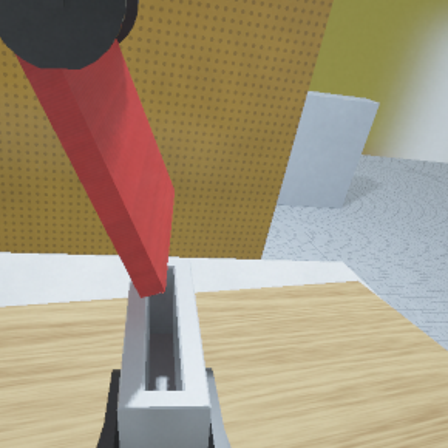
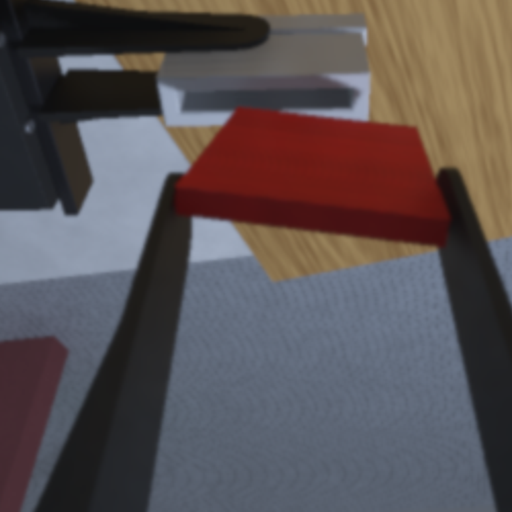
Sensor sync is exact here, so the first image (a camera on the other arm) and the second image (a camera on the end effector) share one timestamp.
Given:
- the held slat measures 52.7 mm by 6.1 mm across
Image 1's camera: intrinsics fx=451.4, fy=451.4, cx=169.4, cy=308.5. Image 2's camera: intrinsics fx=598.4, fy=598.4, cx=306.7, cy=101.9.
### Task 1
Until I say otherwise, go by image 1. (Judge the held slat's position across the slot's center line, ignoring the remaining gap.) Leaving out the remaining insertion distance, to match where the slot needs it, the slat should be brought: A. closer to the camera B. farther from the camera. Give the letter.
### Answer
A
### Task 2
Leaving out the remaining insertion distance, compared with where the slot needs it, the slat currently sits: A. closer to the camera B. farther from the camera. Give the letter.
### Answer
B
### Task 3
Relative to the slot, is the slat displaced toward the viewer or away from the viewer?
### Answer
Away from the viewer
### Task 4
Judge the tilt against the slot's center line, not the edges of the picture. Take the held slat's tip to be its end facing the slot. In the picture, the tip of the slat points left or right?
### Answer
right
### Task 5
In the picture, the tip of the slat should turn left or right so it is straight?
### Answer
left
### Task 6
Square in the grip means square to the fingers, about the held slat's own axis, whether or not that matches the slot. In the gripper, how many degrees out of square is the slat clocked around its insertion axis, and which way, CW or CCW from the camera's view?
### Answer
7° CW
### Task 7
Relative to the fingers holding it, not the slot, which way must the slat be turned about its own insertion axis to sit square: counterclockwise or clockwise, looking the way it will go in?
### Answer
Counterclockwise
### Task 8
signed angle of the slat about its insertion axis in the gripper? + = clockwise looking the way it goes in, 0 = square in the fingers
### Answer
+7°
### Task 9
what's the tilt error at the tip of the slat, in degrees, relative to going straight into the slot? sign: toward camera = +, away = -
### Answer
-5°
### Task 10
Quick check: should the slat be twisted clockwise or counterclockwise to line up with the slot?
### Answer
counterclockwise
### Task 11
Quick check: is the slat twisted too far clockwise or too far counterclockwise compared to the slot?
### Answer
clockwise
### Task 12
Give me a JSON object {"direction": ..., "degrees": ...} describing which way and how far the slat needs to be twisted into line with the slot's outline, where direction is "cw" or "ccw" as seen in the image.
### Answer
{"direction": "ccw", "degrees": 6}
